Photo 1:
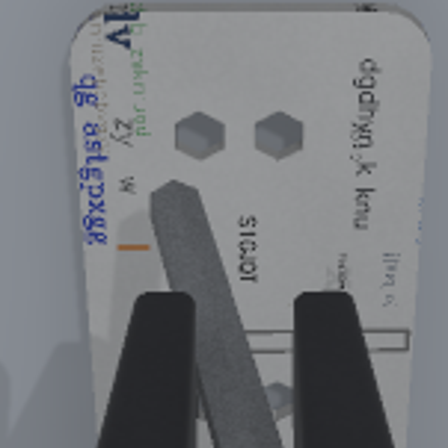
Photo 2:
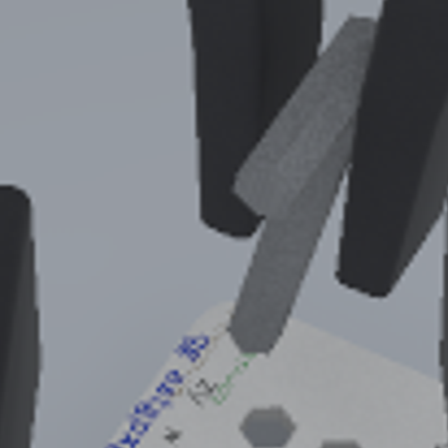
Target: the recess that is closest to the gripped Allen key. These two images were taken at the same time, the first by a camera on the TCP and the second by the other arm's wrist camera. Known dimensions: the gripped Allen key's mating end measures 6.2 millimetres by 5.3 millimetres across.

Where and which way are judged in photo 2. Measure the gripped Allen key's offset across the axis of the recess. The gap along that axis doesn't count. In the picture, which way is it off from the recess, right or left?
left
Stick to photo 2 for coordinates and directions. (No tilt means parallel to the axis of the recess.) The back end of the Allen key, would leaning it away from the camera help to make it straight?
Yes
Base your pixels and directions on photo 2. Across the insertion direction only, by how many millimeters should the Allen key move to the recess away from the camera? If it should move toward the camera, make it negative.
-1.0 mm
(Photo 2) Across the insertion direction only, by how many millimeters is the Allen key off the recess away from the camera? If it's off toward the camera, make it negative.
+1.0 mm
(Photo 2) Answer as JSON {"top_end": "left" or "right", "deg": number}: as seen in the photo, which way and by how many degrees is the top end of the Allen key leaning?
{"top_end": "right", "deg": 9}
